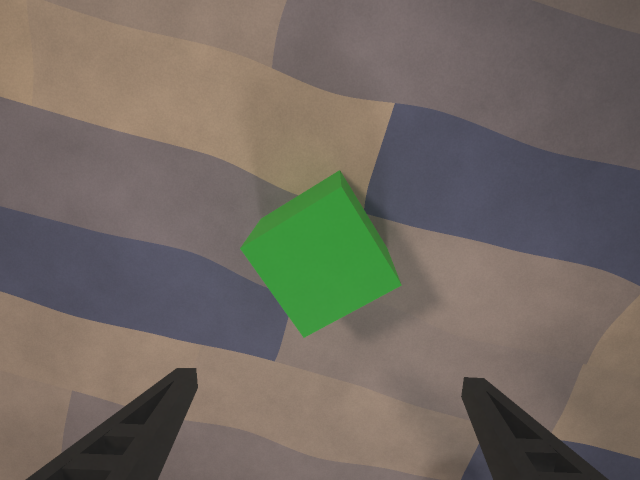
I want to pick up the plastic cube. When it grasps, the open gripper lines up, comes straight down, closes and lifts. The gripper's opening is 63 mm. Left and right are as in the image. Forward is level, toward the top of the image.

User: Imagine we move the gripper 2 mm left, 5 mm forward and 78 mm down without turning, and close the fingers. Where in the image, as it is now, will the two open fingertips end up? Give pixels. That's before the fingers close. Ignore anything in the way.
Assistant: (251, 251) and (401, 254)

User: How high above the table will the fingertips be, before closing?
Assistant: 28 mm

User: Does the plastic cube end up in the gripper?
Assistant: Yes

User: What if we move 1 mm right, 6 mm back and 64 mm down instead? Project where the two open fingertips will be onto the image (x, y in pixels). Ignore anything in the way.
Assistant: (253, 290) and (413, 294)

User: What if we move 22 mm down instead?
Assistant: (221, 331) and (439, 338)

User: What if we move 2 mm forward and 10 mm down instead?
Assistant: (208, 348) and (451, 356)

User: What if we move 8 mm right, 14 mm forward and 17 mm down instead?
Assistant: (241, 294) and (477, 301)

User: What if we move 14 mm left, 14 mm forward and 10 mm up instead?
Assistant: (110, 350) and (415, 359)

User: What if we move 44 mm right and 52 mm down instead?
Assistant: (364, 289) and (542, 294)

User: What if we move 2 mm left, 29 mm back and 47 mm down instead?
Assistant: (239, 364) and (409, 370)

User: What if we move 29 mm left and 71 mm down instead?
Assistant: (183, 267) and (336, 271)
